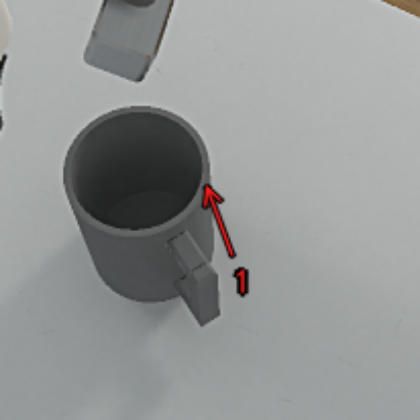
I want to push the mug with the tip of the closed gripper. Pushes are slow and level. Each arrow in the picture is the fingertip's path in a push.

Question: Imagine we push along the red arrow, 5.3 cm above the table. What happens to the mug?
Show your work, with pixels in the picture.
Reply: The push goes from [232, 255] to [207, 187].
In the picture, it goes mostly up.
The center of mass is at [152, 223]. Projected to the push's height, it's at [150, 215].
The push's line passes right of the center of mass.
Pushing up, right of the center of mass, turns it counterclockwise.
Answer: It slides, and turns counterclockwise by about 35° (seen from above).
